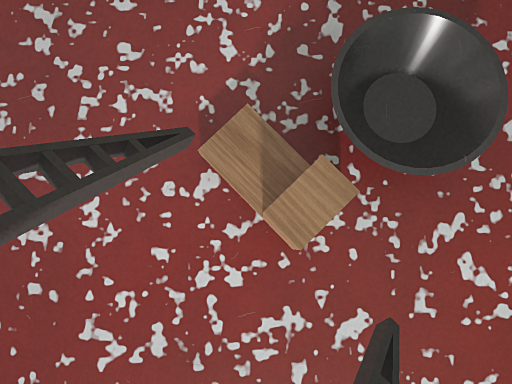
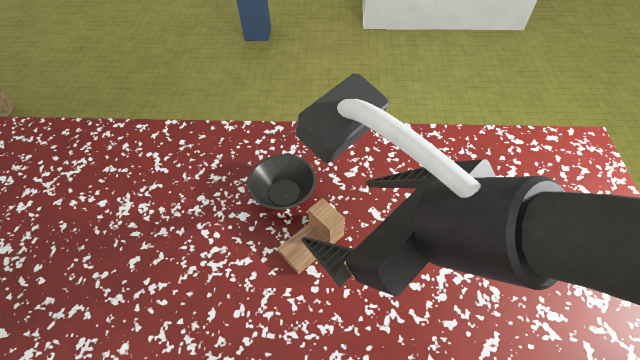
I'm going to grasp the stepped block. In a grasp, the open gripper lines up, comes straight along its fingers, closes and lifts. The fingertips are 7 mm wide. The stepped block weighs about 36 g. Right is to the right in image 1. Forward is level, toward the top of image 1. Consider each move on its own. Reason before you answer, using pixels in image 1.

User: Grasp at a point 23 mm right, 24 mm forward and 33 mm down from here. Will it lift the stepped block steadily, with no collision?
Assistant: Open fingertips: (254, 109) and (408, 250)
Their height above the table: 40 mm
Way in: clear.
The fingers overlap it by 9 mm from their tips.
Width at the pads: 23 mm
Once gripped, the pads press on it head-on.
Weight: about 36 g
Center of mass: (286, 188)
The pads can hold that.
Answer: Yes.

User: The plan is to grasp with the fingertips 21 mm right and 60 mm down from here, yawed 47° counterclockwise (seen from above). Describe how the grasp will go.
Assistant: Open fingertips: (226, 237) and (409, 226)
Their height above the table: 13 mm
Way in: clear.
The fingers overlap it by 15 mm from their tips.
They meet a corner or a slope.
That's too steep for friction to hold.
Answer: It slips out as the fingers close.
